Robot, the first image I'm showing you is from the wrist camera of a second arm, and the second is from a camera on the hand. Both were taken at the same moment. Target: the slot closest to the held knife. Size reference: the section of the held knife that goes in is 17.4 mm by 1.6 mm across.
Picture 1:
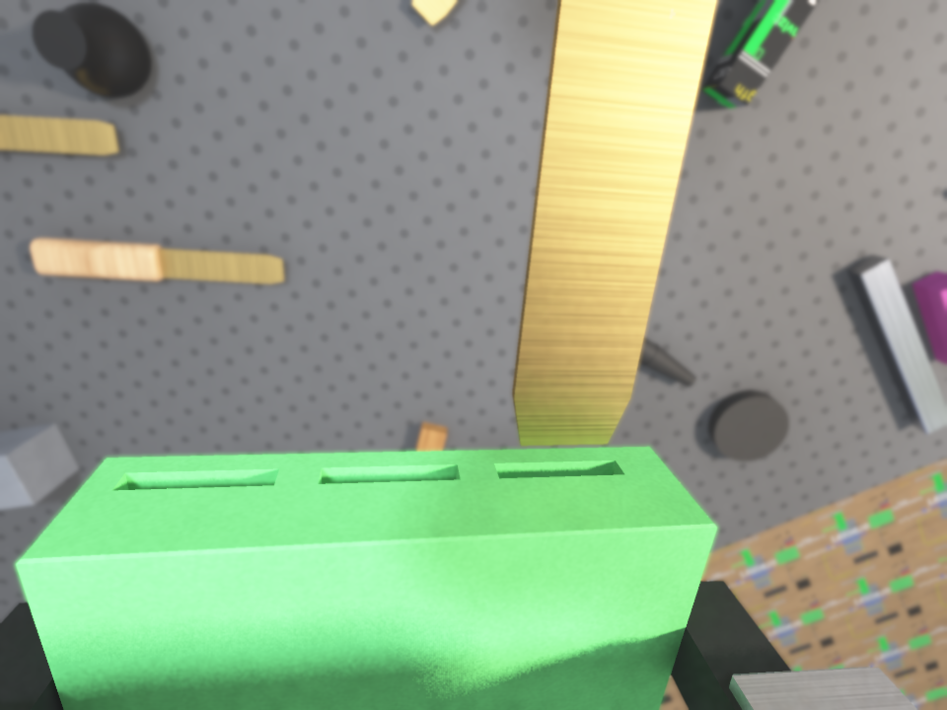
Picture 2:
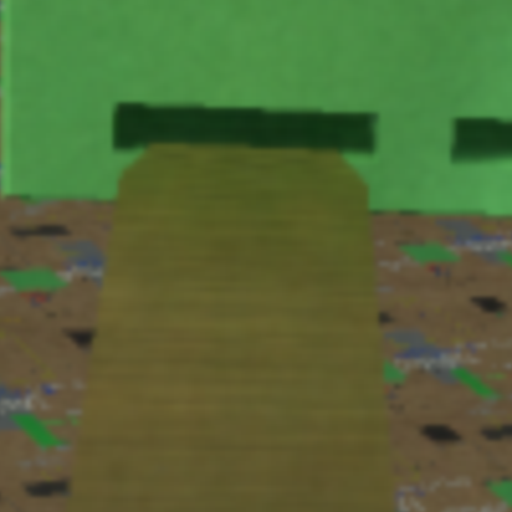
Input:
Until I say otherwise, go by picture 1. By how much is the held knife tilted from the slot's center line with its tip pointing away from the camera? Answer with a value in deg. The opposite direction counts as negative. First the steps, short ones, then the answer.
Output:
If it were straight, the held knife would be seen about 60° from end-on
It's seen about 60° from end-on
Its tail end leans 60 - 60 = 0°
So: 0
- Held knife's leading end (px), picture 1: (564, 443)
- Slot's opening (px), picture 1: (559, 469)
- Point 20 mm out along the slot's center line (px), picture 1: (580, 347)
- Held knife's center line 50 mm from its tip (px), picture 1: (627, 63)
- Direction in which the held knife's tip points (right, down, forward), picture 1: [-0.08, 0.92, 0.38]
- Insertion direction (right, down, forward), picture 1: [-0.08, 0.92, 0.38]
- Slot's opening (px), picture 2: (245, 132)
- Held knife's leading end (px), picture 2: (245, 152)
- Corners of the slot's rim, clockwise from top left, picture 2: (114, 102), (378, 113), (375, 161), (113, 150)
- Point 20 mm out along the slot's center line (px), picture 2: (242, 227)
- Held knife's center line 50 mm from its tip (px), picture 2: (234, 445)
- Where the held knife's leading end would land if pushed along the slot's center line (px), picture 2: (245, 132)
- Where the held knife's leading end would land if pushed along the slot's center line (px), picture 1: (559, 469)
